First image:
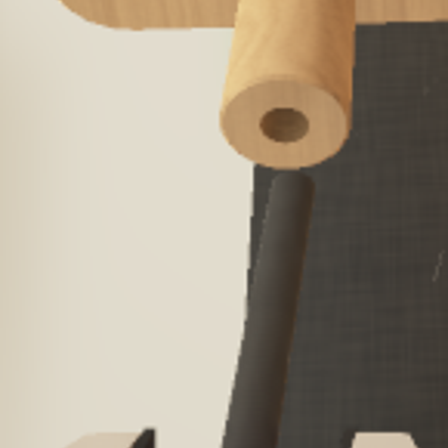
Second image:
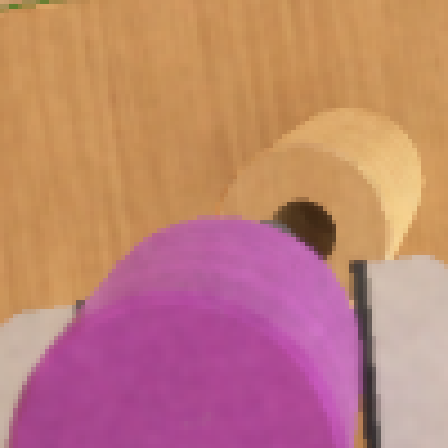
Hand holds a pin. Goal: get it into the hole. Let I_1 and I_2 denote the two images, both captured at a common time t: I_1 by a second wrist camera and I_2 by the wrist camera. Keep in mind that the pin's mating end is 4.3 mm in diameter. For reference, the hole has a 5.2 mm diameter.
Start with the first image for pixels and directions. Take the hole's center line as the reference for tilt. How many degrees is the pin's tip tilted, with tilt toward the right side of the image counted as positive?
3.2°
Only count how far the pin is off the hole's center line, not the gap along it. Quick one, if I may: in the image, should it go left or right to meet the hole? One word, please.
left
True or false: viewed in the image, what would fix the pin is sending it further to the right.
False
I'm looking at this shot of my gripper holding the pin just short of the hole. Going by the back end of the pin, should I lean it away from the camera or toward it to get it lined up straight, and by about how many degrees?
Away from the camera, 2.1°
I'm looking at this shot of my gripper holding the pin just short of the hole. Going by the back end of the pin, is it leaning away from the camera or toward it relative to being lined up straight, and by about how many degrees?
Toward the camera, 2.1°
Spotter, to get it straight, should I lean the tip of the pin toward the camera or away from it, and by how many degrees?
Toward the camera, 2.1°
